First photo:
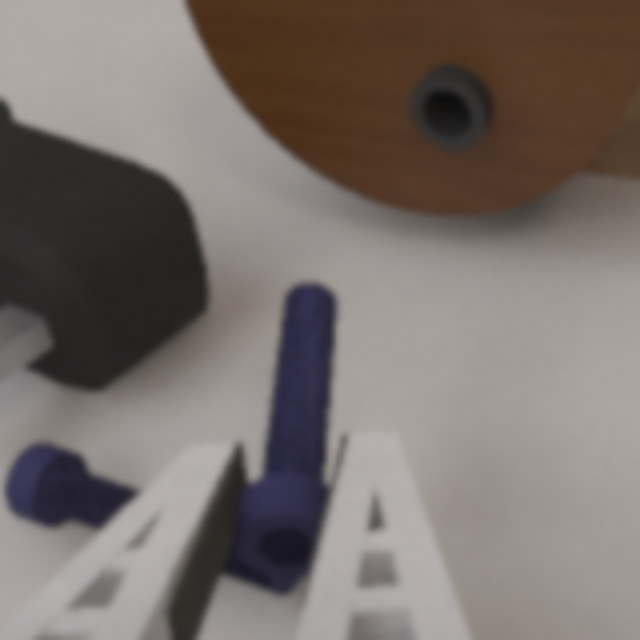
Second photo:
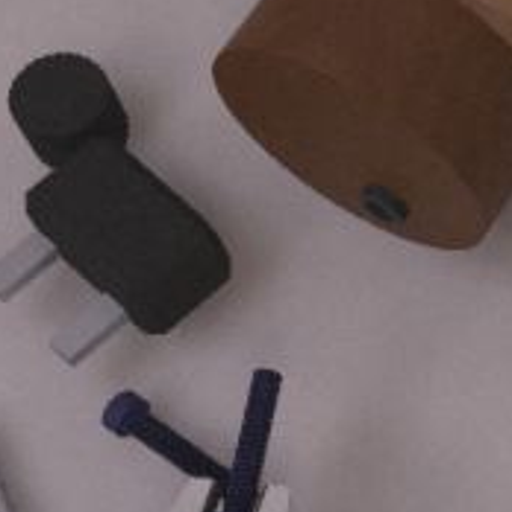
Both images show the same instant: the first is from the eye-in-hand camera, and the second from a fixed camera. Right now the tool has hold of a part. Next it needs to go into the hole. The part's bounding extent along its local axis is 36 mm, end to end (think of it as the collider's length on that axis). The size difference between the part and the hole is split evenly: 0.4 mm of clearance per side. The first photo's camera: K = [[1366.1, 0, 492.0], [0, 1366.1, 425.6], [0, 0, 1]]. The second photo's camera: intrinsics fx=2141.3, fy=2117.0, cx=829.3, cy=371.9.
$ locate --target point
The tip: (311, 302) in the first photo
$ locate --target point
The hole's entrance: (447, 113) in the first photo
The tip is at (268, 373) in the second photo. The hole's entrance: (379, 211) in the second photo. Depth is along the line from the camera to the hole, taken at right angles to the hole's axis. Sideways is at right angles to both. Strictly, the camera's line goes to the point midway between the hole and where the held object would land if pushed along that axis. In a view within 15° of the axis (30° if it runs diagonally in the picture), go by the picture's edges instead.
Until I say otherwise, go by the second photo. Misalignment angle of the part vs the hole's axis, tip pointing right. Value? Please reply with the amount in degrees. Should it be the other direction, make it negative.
-20
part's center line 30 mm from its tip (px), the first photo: (291, 498)
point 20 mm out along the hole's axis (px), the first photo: (385, 194)
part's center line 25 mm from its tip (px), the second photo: (242, 490)
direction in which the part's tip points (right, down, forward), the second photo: [0.10, -0.91, 0.40]
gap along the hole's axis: 41 mm
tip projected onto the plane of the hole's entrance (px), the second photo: (381, 213)
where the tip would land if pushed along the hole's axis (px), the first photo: (449, 118)
